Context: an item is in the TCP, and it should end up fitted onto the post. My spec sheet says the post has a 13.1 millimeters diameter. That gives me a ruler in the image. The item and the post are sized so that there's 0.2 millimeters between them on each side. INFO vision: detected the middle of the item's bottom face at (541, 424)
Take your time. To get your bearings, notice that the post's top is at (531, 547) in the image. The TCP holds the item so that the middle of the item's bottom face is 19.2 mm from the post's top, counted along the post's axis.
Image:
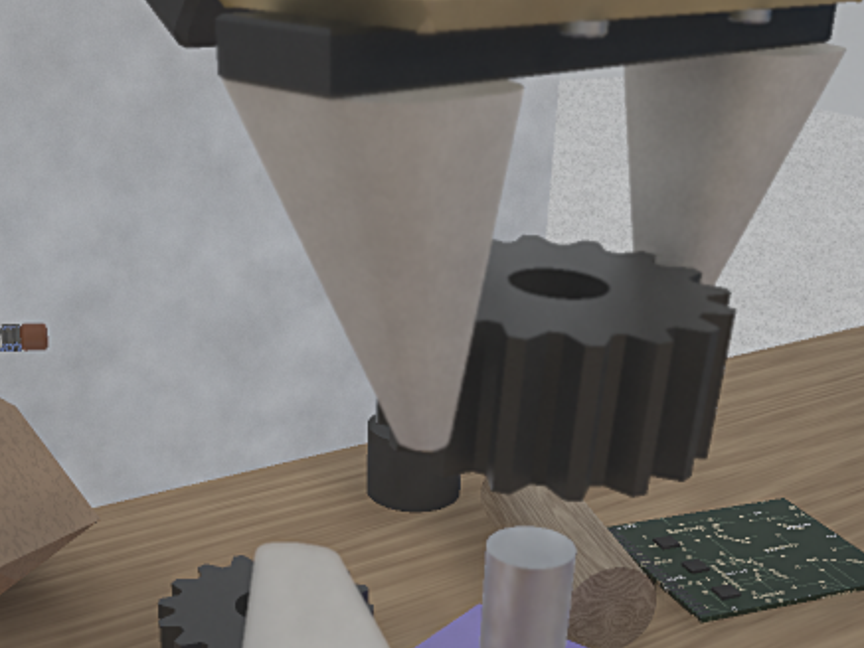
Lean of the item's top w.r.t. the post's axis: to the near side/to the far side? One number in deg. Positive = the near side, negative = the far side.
1
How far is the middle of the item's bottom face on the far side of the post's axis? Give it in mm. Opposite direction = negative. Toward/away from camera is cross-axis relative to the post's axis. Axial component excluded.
0
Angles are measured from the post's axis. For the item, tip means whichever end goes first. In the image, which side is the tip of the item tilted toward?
Left
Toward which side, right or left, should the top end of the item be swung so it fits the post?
left
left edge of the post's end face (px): (486, 543)
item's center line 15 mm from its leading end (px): (554, 321)
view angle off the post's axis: 62 degrees
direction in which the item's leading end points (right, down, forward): [-0.07, 0.87, 0.49]
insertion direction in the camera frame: [-0.04, 0.88, 0.47]
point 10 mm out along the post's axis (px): (536, 485)
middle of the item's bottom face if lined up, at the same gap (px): (542, 425)
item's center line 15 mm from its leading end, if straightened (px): (550, 320)
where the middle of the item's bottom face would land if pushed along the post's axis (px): (530, 546)
